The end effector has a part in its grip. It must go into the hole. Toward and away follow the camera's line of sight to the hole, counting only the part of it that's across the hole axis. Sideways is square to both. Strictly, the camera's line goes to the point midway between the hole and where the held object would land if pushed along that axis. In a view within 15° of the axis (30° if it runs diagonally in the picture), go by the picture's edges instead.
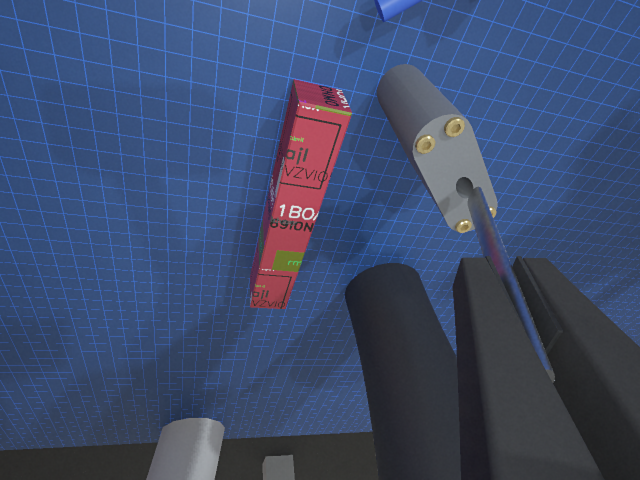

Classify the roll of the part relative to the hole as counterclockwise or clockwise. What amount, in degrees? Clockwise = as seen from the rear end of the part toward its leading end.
Clockwise, 32°
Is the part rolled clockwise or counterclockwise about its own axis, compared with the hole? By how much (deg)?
Clockwise, 32°
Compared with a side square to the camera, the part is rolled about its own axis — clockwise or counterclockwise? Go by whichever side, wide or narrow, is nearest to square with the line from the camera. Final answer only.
Clockwise
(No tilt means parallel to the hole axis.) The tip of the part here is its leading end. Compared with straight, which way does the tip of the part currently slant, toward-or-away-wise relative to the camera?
Away from the camera
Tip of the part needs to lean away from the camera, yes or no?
No
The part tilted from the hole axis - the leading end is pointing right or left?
Right
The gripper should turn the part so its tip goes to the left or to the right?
So the tip goes to the left.
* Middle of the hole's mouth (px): (464, 187)
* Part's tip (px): (475, 198)
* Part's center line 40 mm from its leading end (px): (505, 285)
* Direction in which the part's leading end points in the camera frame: [0.15, -0.60, 0.79]
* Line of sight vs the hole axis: 45°
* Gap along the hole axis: 7 mm
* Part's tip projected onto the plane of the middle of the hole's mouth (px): (466, 186)
